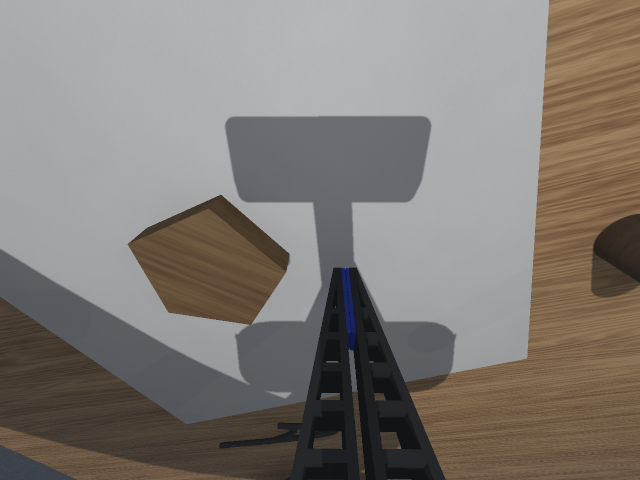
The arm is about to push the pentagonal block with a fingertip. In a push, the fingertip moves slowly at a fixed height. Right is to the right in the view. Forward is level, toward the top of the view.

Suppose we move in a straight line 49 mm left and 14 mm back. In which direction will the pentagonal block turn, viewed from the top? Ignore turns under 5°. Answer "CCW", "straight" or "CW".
CW

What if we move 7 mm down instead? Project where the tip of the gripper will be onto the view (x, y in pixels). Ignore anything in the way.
(343, 267)
